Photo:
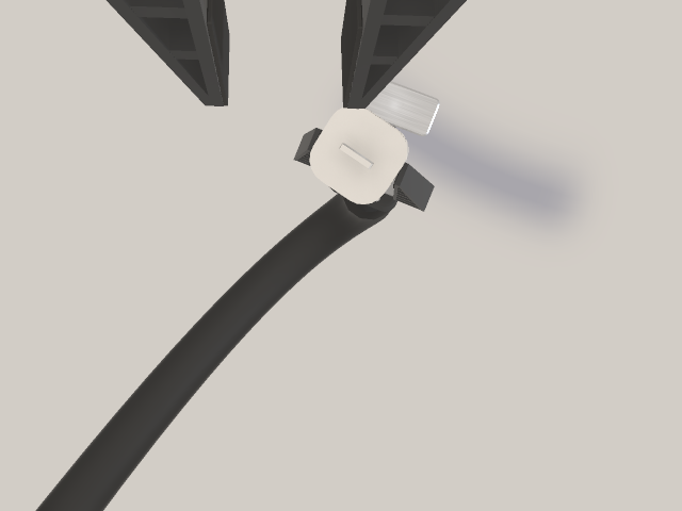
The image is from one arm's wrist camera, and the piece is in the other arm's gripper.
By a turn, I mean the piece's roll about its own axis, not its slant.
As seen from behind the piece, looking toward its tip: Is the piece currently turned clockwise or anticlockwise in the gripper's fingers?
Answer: Anticlockwise
